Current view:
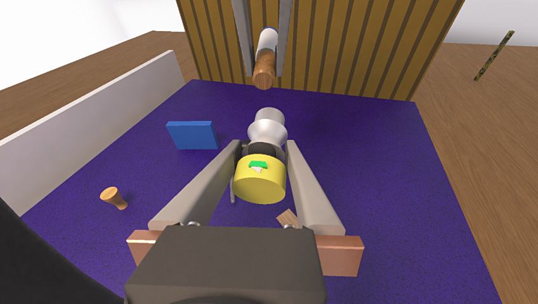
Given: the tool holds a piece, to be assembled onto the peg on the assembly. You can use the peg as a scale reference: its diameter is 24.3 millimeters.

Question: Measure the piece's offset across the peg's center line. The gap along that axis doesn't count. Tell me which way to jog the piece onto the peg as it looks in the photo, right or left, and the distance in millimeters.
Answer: Left, 11.3 millimeters
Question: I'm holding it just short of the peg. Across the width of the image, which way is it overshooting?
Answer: To the right.
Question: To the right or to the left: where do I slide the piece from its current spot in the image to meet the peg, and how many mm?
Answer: To the left, 11.3 mm
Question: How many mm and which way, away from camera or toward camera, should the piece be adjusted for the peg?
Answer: 15.6 mm toward the camera.
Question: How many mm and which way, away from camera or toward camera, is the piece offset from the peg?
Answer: 15.6 mm away from the camera.
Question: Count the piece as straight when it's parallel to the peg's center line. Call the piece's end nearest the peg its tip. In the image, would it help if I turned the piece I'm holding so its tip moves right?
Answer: No
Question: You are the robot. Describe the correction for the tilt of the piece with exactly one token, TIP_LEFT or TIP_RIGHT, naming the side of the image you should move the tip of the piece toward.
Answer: TIP_LEFT
